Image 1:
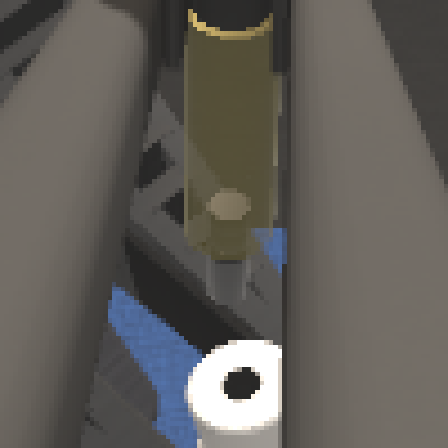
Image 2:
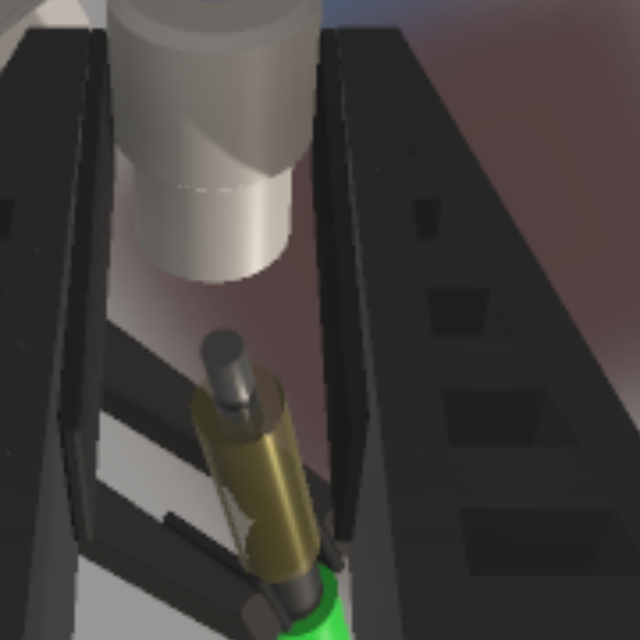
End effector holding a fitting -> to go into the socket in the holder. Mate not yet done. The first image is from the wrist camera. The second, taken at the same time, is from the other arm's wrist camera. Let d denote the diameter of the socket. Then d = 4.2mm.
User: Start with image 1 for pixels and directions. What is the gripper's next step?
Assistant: Tilt the fitting's tail end 12.7° left and 3.2° farther from the camera, pivoting on its tip. Move the fitting 1.6 mm left and 1.1 mm farther from the camera. Then guide it straight in.
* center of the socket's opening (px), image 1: [241, 384]
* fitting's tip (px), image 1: [227, 291]
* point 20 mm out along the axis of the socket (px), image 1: [198, 257]
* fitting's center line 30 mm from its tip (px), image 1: [231, 63]
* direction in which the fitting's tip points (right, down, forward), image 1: [0.02, 0.77, 0.63]
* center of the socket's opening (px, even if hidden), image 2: [212, 230]
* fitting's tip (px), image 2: [221, 346]
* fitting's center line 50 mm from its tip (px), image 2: [294, 599]
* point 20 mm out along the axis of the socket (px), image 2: [211, 399]
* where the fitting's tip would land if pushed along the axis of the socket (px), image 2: [223, 215]
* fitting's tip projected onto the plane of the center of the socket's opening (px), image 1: [258, 387]
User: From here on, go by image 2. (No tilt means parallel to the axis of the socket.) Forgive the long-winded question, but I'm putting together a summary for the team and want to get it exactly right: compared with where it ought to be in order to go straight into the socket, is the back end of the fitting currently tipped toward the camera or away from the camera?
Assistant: Away
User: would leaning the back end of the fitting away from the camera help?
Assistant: no
